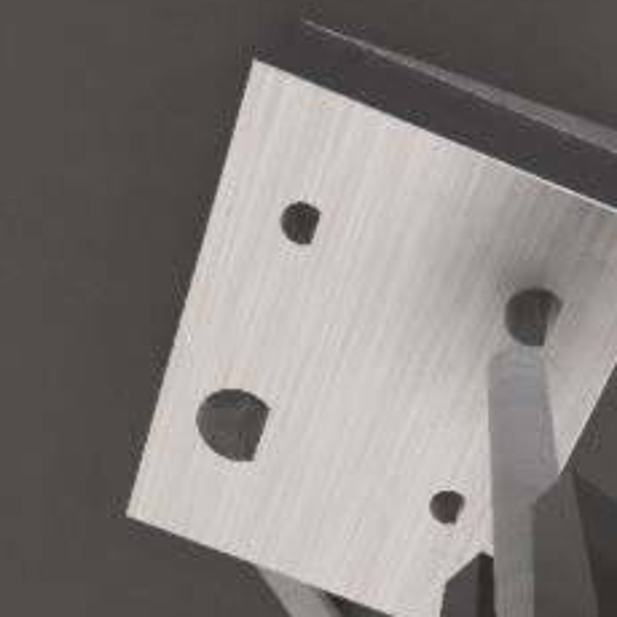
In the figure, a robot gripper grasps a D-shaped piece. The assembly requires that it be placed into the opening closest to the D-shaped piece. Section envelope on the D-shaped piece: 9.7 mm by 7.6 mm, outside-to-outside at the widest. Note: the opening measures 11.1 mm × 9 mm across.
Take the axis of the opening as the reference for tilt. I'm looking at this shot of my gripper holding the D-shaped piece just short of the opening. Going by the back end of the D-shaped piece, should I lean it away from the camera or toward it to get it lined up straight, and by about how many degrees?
Toward the camera, 2°

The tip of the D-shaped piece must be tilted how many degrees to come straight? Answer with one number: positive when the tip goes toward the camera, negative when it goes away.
-2°

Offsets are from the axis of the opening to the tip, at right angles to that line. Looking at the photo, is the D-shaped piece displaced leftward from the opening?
Yes

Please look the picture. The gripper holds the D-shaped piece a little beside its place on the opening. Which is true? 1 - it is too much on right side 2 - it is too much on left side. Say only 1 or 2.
2
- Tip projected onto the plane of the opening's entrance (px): [523, 332]

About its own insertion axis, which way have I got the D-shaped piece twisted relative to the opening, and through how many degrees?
Clockwise, through 19 degrees.

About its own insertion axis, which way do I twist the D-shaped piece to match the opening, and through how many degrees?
Counterclockwise, through 19 degrees.

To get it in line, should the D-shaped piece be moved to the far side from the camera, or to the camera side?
To the camera side, 3.0 mm.

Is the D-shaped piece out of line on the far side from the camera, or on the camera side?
On the far side from the camera, 3.0 mm.
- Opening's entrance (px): [535, 317]
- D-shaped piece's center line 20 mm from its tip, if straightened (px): [505, 432]
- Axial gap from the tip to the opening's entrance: 16.1 mm
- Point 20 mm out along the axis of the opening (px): [526, 368]
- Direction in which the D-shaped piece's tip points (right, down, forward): [-0.01, -0.54, 0.84]
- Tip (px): [516, 372]

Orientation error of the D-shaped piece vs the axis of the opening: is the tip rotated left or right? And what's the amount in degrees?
7° left

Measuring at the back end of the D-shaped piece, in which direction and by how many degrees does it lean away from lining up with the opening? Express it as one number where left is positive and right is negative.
-7°
